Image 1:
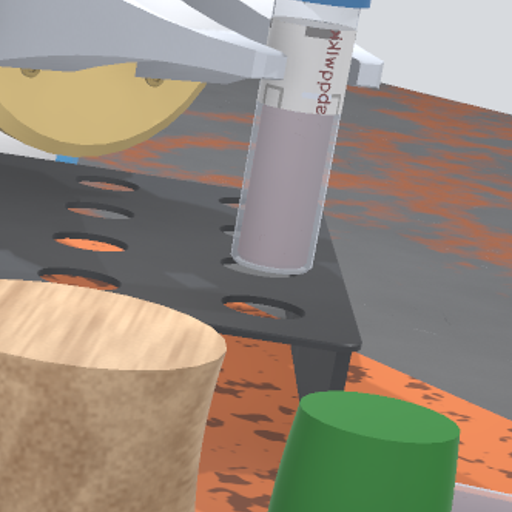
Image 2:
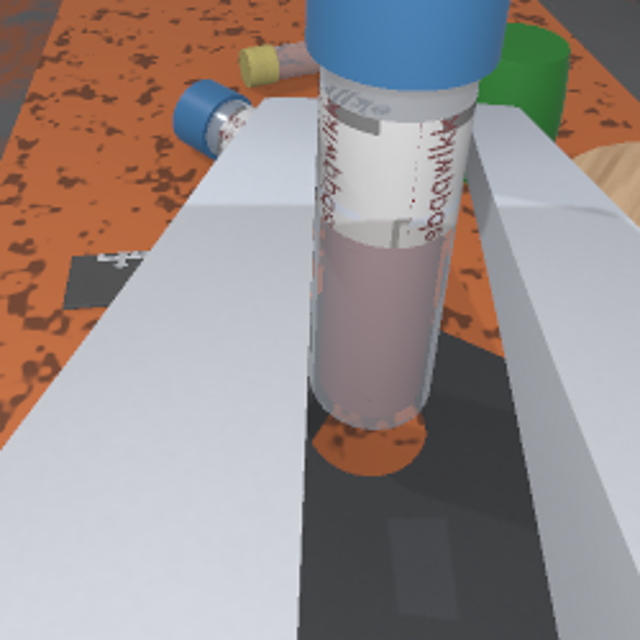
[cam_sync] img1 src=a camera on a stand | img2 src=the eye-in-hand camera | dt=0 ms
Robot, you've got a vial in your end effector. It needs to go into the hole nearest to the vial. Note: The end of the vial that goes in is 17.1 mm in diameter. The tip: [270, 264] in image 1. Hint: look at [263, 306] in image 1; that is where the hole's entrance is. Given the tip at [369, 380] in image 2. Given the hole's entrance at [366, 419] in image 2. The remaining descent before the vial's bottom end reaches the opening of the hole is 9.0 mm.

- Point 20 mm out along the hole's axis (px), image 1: [280, 212]
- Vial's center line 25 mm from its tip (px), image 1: [292, 144]
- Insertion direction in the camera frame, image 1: [-0.13, 0.92, 0.36]
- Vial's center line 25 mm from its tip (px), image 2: [382, 248]
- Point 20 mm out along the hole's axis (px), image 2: [374, 324]
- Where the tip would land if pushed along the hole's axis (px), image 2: [365, 420]
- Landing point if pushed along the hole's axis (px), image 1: [262, 306]
